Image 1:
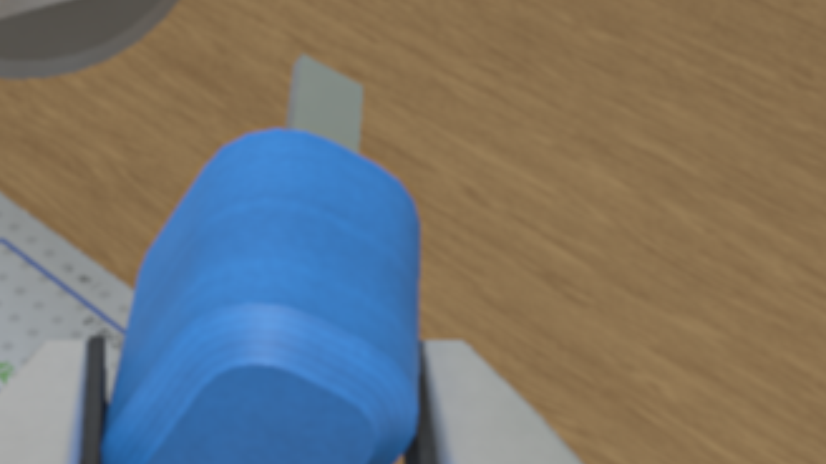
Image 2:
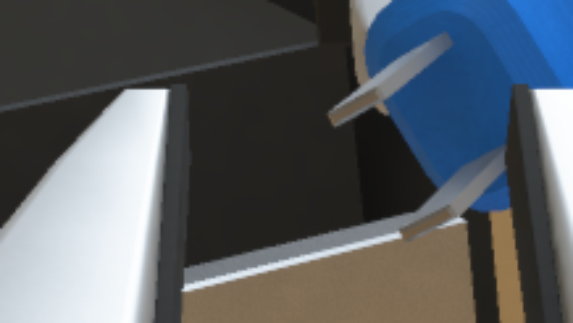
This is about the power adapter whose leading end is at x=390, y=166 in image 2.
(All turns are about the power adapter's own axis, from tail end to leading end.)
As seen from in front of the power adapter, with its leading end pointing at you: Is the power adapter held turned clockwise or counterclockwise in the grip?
Counterclockwise
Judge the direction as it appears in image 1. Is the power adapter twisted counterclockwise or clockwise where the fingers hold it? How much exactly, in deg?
Clockwise, 28 degrees
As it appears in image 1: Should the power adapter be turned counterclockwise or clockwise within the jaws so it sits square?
Counterclockwise
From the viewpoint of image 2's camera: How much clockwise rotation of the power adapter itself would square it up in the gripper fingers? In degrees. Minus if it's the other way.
28
